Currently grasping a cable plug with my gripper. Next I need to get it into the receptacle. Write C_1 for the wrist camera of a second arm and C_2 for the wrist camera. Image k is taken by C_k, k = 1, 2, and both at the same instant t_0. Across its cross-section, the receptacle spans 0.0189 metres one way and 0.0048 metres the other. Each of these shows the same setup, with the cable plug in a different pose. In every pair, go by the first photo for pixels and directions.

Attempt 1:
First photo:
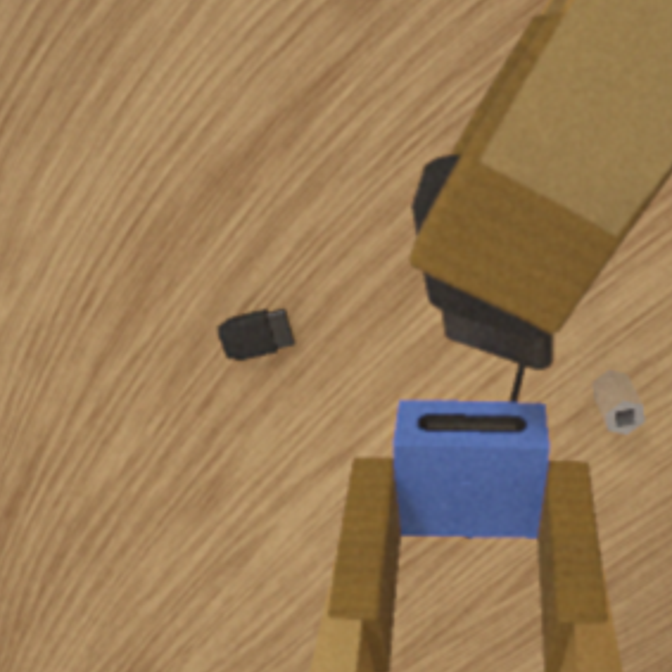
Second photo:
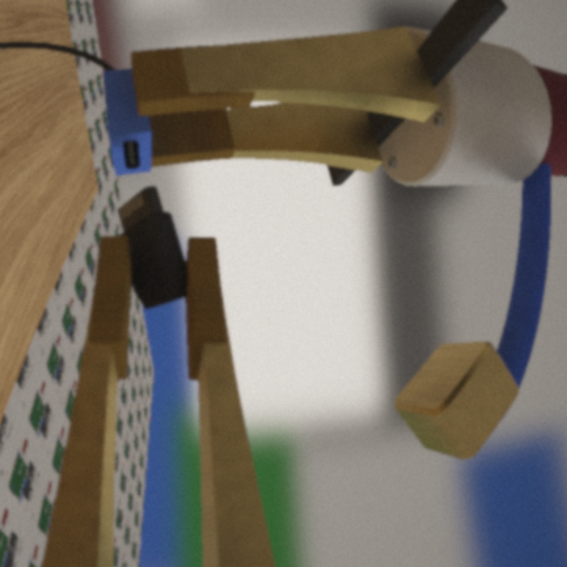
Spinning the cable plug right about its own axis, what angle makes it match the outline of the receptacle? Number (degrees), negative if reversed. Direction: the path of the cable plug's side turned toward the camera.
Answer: 30.5
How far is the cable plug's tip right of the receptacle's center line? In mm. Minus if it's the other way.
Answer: 3.7
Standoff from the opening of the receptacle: 16.0 mm

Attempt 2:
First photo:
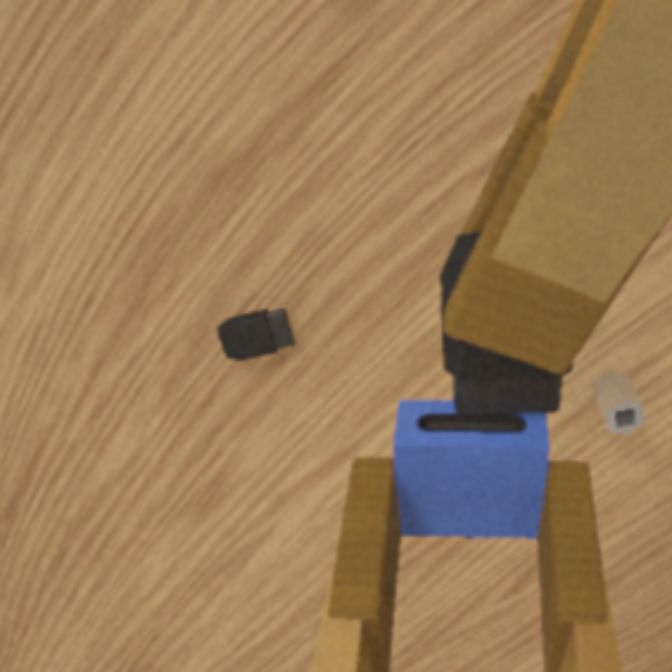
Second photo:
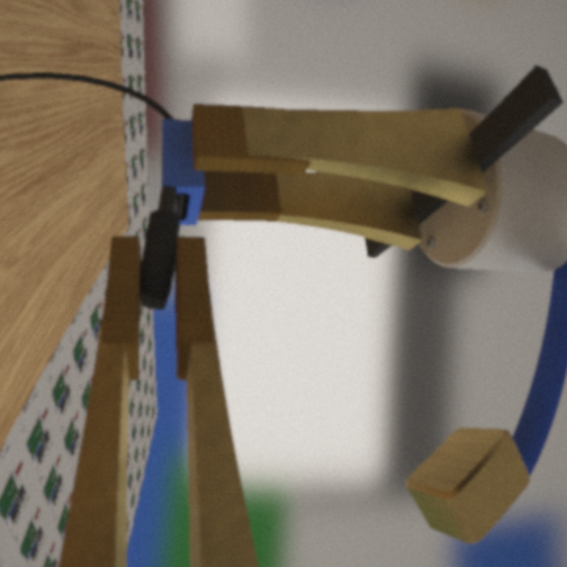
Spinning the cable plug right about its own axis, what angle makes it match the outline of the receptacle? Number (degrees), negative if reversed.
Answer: -1.4
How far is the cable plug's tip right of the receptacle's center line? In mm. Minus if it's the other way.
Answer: 5.9
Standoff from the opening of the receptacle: 0.6 mm

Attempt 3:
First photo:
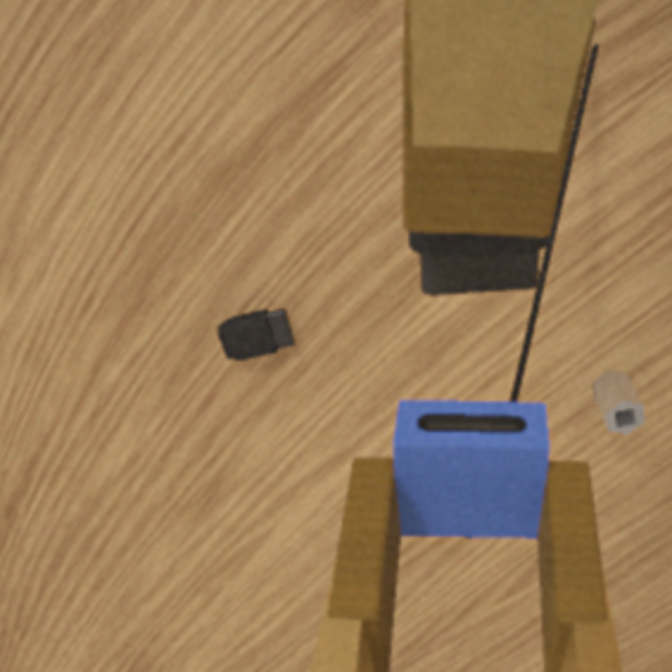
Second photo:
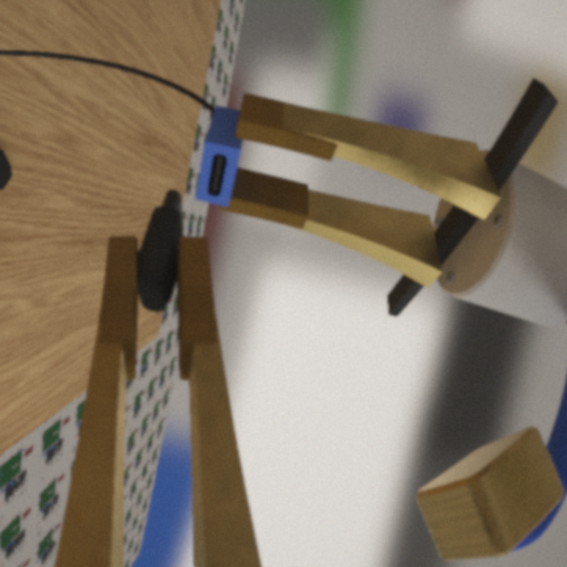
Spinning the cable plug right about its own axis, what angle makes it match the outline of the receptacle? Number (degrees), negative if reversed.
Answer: -8.8
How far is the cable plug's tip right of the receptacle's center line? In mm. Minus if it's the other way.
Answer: 0.6
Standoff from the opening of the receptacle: 21.6 mm

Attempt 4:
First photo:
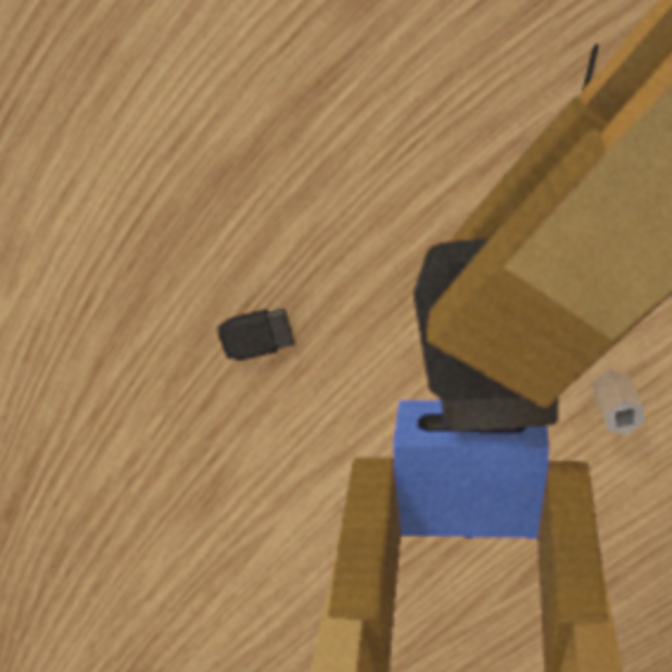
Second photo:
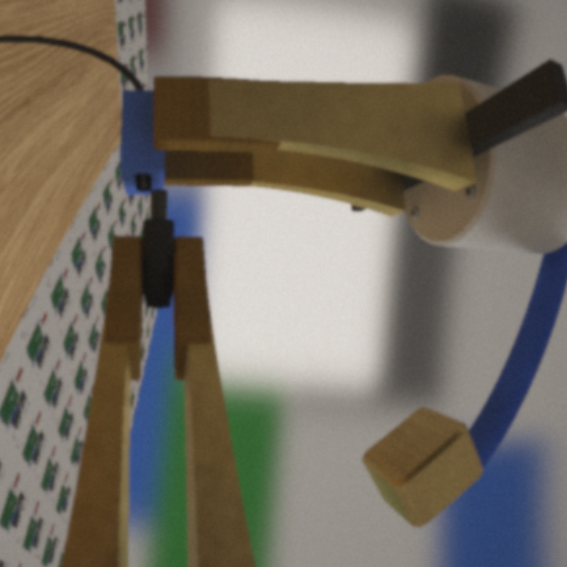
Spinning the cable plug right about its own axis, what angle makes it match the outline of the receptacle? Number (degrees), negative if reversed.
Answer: 0.0
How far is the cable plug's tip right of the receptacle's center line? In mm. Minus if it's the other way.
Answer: 4.9
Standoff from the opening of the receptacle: 4.8 mm

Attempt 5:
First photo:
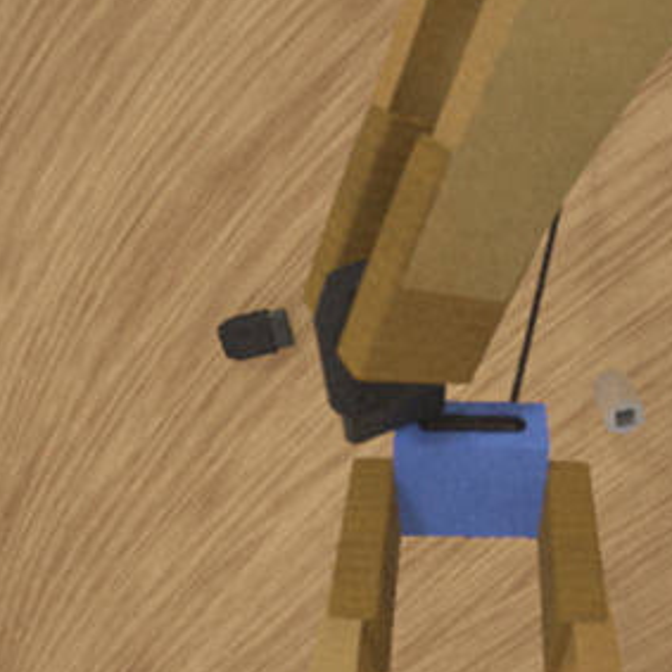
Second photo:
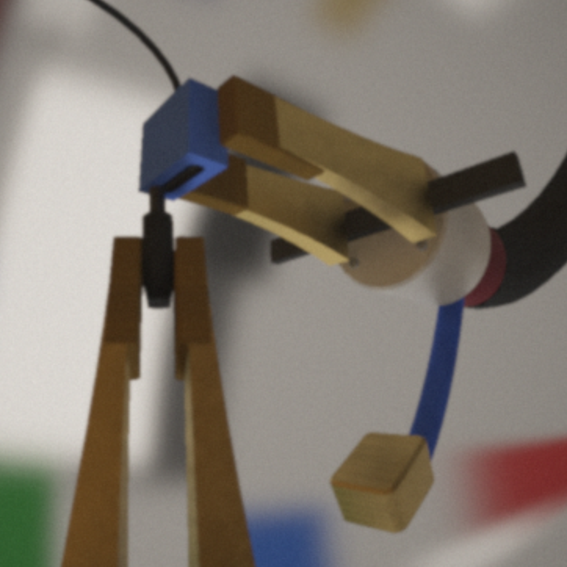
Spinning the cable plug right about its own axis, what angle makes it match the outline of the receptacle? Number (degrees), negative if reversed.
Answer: -29.6
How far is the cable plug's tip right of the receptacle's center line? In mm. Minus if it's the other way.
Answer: -12.9
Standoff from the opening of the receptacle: 0.5 mm

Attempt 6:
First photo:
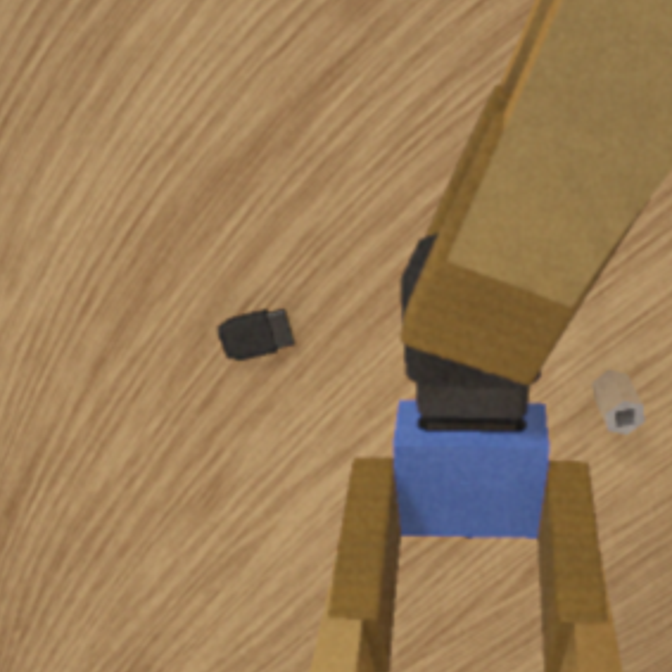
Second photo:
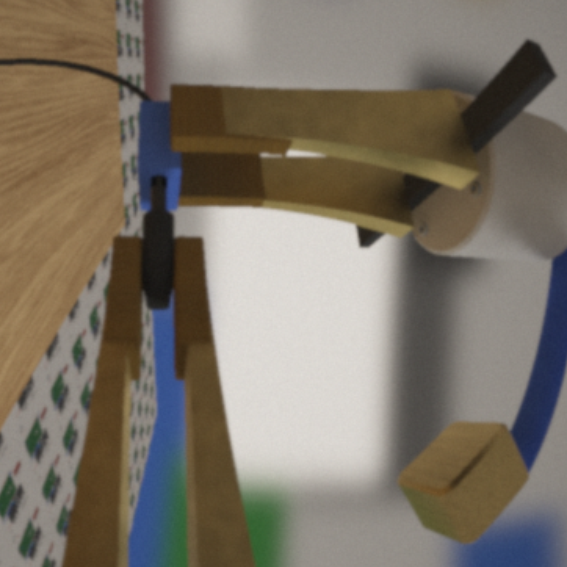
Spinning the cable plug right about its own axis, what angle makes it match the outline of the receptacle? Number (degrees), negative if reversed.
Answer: 0.0
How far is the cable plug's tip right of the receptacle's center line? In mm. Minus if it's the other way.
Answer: 0.0
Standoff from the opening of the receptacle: 3.0 mm
